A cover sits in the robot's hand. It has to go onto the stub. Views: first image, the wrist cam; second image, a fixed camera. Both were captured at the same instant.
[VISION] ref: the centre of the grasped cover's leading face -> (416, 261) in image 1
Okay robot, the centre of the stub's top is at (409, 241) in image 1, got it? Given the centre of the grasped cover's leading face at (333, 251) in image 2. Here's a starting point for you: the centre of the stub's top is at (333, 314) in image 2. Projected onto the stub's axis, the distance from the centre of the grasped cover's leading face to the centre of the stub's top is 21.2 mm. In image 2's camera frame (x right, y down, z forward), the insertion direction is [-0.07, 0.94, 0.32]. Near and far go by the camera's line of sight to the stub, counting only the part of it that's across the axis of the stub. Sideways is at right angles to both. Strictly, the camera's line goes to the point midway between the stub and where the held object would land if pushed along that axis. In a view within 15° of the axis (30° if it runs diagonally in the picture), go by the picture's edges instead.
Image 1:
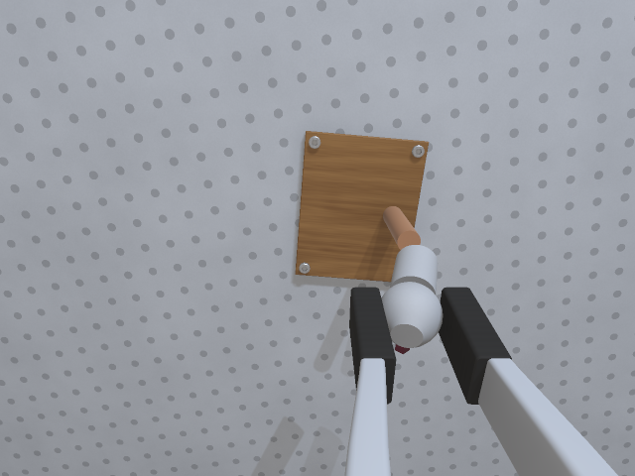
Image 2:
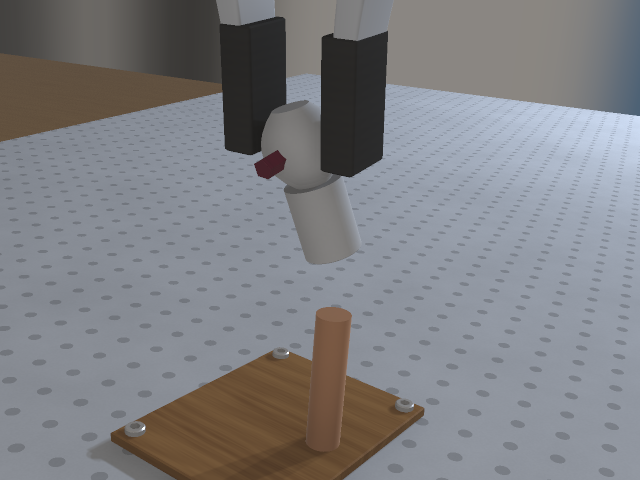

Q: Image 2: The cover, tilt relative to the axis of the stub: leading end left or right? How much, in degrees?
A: 20° right

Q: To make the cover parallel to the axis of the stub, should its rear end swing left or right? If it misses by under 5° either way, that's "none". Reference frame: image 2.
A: Right

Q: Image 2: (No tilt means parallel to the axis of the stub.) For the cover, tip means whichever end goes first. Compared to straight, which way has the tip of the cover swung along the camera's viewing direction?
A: Away from the camera

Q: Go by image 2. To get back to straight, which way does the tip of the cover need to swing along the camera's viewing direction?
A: Toward the camera

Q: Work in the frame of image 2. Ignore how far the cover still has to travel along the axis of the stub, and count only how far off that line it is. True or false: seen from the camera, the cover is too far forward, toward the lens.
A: True

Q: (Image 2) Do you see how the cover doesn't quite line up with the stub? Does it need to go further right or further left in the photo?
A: It needs to go further right.

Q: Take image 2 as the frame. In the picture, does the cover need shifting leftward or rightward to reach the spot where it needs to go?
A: It needs shifting rightward.
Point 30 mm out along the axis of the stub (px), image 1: (424, 266)
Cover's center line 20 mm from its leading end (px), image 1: (412, 290)
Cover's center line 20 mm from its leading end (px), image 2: (315, 190)
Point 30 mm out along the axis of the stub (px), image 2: (341, 222)
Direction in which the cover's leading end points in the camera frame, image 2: [0.27, 0.90, 0.35]
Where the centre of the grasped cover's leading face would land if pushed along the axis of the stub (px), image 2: (328, 315)
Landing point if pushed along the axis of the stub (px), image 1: (406, 245)
